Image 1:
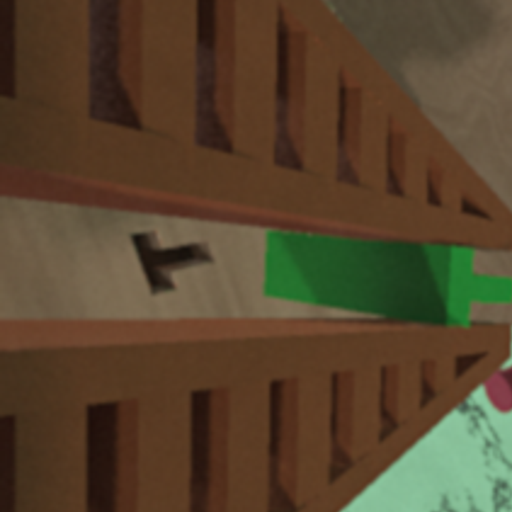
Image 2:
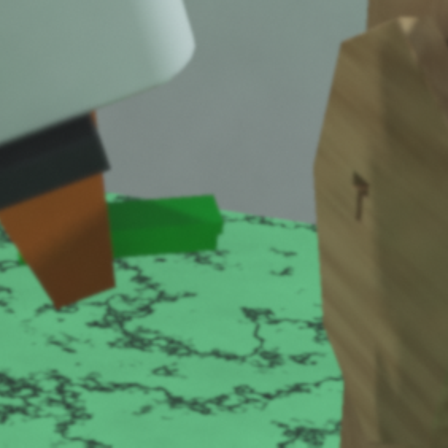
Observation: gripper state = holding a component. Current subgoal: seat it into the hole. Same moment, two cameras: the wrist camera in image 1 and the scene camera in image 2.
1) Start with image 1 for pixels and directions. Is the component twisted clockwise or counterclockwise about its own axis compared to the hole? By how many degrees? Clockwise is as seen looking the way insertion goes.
17.9° clockwise

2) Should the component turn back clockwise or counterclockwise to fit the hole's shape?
counterclockwise

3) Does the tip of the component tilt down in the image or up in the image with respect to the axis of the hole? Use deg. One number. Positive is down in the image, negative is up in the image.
-1.3

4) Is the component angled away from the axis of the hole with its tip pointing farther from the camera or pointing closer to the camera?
Closer

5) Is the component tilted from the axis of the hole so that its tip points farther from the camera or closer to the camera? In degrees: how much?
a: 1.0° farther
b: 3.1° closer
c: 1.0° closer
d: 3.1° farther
b

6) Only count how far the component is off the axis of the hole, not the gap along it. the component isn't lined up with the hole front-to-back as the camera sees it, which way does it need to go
forward, toward the camera

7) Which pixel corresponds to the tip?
[299, 265]

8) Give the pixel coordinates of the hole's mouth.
[177, 257]

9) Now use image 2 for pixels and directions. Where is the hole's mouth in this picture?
[359, 200]

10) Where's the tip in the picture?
[216, 226]

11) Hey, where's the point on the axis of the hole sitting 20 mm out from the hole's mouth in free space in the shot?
[237, 205]

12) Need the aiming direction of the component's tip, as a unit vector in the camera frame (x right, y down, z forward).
[0.96, -0.03, 0.27]

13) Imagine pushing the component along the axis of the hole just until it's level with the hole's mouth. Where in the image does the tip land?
[356, 219]

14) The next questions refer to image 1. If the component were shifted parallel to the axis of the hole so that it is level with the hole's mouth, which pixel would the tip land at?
[211, 257]
